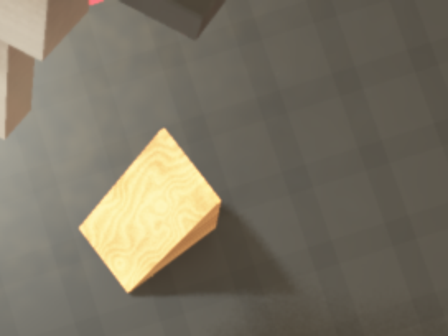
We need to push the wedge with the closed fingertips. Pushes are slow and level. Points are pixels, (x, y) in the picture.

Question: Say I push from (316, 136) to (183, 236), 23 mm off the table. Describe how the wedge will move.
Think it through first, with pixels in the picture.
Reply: In the picture, it goes mostly left.
The center of mass is at (159, 210). Projected to the push's height, it's at (158, 206).
The push's line passes below the center of mass.
Pushing left, below the center of mass, turns it clockwise.
Answer: It slides, and turns clockwise by about 40° (seen from above).
